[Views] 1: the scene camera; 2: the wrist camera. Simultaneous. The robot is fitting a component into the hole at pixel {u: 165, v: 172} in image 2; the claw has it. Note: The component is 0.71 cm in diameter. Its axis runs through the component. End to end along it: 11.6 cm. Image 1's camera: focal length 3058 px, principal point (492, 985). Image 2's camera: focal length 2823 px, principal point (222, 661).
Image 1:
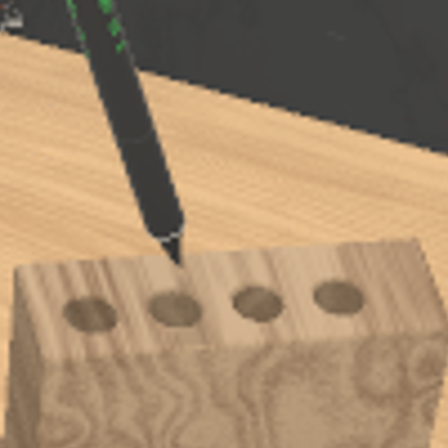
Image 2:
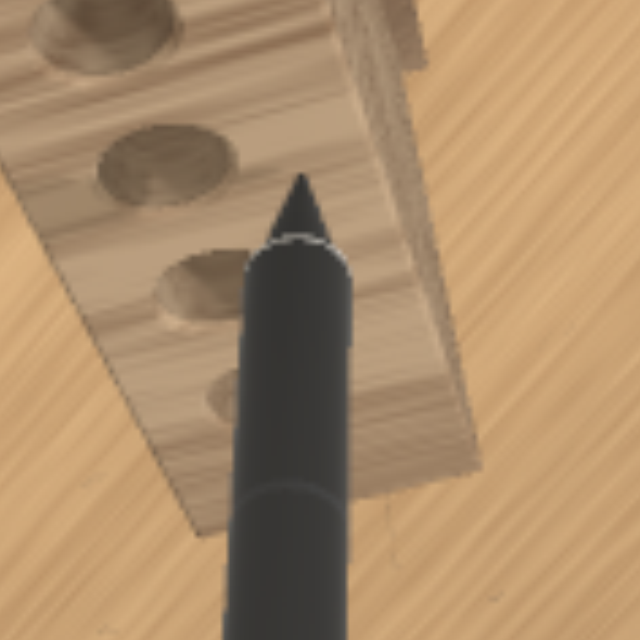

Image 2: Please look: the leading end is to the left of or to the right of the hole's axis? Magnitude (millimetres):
9.1 mm right

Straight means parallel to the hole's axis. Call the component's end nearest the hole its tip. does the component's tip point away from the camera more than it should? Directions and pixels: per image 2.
yes

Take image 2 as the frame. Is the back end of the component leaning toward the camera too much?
Yes

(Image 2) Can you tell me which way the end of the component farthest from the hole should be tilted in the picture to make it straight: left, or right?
Right

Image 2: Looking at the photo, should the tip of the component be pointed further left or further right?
It should be pointed further left.

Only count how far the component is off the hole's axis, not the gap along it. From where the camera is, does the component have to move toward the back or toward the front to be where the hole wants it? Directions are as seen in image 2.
front

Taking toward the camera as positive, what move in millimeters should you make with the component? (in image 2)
1.4 mm
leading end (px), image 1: (180, 267)
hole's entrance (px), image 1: (175, 307)
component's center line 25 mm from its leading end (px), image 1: (147, 171)
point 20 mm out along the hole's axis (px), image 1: (186, 218)
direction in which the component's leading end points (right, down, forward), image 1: [0.13, 0.43, 0.89]
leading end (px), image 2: (301, 177)
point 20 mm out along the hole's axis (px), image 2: (201, 417)
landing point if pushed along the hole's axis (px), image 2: (298, 163)
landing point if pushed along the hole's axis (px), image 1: (179, 272)

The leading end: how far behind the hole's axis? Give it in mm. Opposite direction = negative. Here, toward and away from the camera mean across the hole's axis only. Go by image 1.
+9.2

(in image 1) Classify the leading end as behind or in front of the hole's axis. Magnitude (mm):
9.2 mm behind
